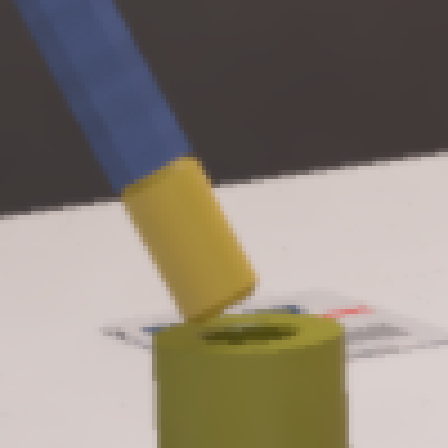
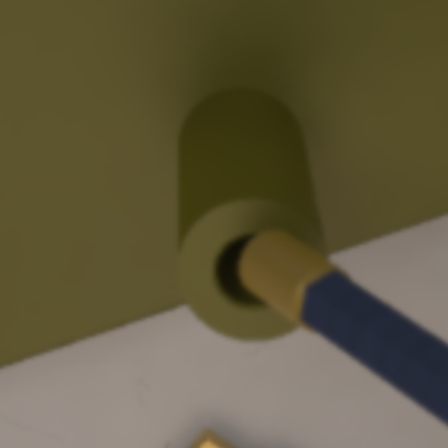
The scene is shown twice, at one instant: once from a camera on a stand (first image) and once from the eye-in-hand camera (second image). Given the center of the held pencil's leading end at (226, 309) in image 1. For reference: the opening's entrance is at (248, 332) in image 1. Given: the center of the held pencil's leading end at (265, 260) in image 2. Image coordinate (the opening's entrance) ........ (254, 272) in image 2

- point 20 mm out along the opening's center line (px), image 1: (239, 120)
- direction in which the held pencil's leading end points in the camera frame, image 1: [0.47, 0.88, -0.04]
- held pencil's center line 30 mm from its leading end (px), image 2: (404, 354)
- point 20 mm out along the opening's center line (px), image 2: (260, 338)
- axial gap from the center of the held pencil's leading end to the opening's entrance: 2.8 mm
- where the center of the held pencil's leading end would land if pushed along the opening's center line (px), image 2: (264, 251)
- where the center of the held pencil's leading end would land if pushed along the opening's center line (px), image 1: (227, 338)
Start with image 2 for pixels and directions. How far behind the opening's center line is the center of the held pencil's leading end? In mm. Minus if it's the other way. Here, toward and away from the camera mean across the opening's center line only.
-2.4
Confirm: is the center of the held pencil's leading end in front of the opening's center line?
yes
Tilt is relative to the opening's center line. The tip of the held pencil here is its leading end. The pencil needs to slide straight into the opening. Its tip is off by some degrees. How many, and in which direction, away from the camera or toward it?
4 degrees, toward the camera.
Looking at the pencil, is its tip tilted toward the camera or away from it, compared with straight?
toward
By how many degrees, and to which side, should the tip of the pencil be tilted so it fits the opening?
26° to the right
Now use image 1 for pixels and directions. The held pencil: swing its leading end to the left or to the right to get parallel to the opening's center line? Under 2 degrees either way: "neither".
left
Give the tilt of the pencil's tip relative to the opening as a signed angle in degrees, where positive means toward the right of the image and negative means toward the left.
+25°
